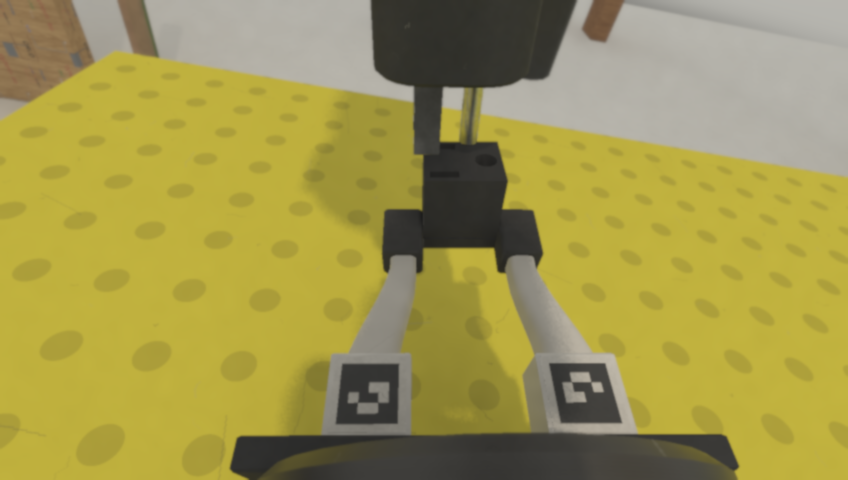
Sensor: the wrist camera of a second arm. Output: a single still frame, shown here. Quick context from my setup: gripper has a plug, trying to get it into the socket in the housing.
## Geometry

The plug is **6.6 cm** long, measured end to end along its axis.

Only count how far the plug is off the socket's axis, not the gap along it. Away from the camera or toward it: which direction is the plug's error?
Away from the camera.

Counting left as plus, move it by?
-5.1 mm

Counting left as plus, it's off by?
5.1 mm

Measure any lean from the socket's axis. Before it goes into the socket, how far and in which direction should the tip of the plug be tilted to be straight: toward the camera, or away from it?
3° away from the camera

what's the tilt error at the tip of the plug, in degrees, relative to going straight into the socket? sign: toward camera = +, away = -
+3°
